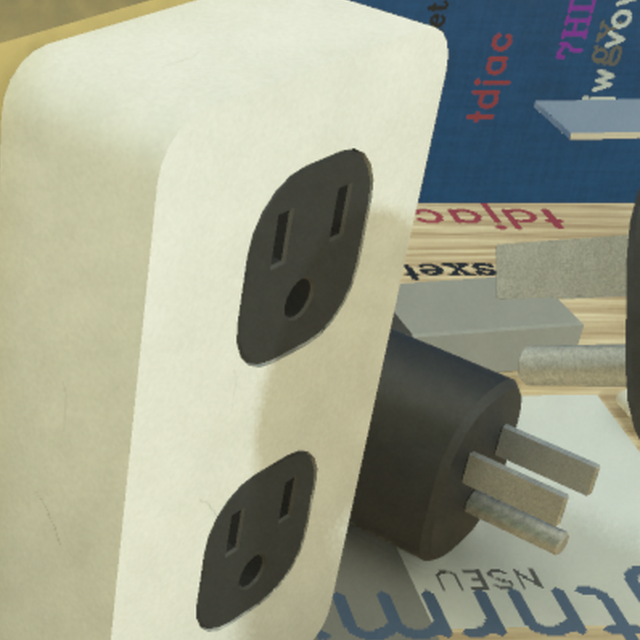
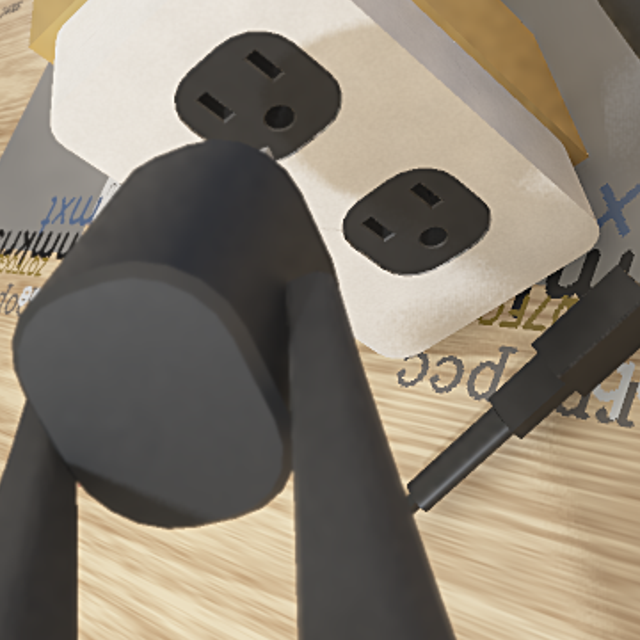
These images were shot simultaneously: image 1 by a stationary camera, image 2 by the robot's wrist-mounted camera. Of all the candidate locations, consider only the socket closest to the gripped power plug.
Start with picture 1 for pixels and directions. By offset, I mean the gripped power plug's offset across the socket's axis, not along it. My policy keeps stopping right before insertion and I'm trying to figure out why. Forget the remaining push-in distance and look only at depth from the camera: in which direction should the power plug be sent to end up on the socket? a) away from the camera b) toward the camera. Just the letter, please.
a
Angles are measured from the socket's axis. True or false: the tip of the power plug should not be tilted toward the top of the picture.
False
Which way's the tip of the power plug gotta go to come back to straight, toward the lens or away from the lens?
Toward
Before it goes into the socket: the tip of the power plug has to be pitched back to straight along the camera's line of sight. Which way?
Toward the lens
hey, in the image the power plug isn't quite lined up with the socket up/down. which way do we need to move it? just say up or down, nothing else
down
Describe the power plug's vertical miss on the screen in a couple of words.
Too far up
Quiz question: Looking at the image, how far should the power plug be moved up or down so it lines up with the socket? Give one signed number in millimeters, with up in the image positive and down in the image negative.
-4.6 mm
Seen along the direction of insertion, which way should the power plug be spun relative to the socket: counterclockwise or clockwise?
It should be spun counterclockwise.
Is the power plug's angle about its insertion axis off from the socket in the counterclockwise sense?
No.
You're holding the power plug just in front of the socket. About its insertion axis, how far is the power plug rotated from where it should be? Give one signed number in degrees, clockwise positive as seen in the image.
+18°
